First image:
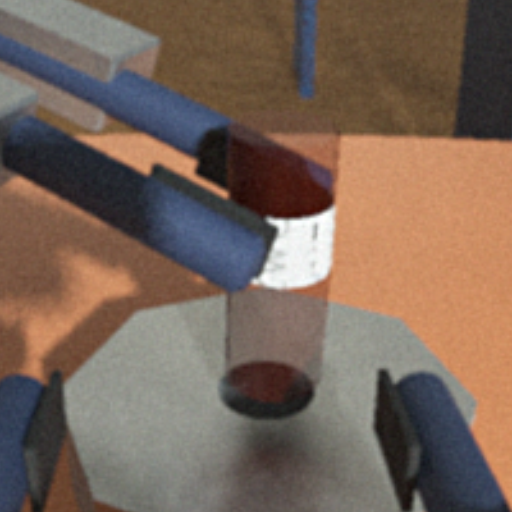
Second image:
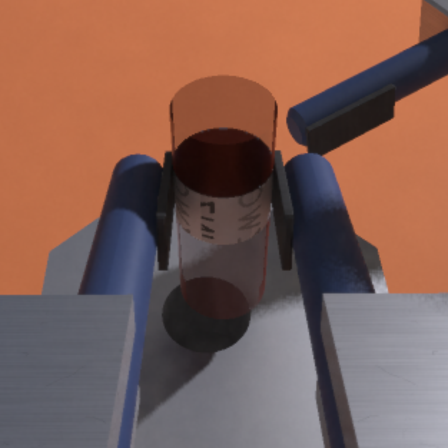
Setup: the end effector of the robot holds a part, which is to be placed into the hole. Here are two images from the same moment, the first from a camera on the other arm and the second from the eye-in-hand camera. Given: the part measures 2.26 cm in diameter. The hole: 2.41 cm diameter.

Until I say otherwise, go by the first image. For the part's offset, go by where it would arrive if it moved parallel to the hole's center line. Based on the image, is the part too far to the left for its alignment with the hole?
No

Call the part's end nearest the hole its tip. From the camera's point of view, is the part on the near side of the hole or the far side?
The near side.

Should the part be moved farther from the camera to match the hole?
Yes

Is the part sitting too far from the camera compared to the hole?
No
